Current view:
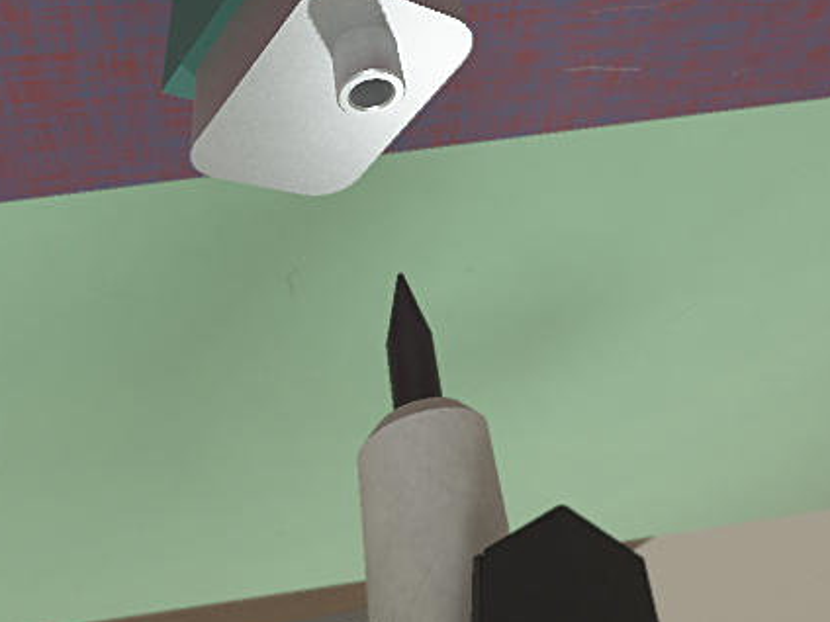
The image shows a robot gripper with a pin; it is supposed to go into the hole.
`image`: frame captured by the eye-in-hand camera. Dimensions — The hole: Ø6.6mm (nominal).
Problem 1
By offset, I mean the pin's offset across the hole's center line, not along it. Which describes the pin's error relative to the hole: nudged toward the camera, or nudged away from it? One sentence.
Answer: It's nudged away from the camera.
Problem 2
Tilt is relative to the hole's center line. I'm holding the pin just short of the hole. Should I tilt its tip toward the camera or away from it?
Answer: Toward the camera.
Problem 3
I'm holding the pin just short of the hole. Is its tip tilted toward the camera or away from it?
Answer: Away from the camera.
